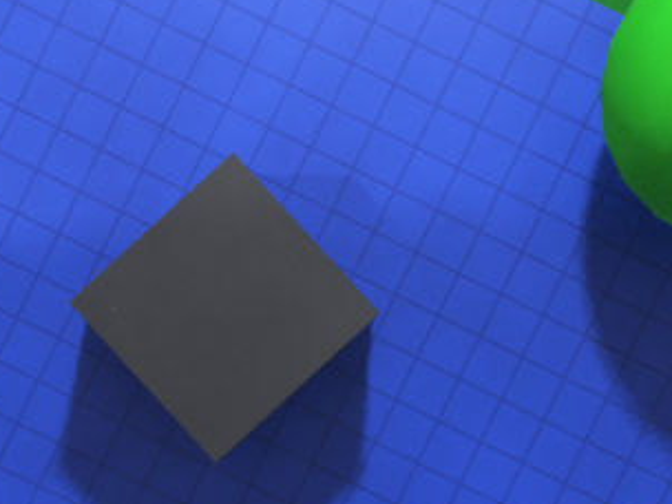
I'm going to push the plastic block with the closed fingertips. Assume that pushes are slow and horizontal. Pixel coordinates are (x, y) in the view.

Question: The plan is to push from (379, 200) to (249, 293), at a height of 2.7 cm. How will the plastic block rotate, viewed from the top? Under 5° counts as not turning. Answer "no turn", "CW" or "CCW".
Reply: no turn
